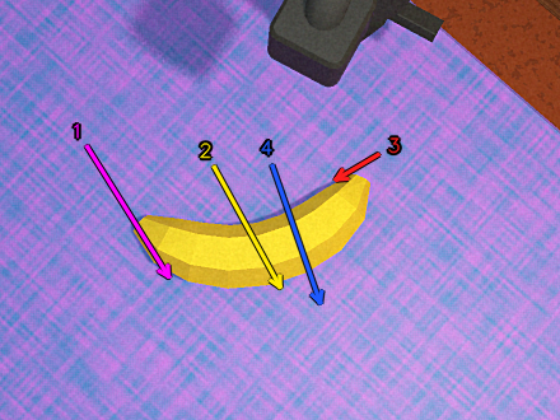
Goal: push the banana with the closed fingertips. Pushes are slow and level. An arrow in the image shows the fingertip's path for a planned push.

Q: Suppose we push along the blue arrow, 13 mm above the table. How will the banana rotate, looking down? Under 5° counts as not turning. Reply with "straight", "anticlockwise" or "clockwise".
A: clockwise
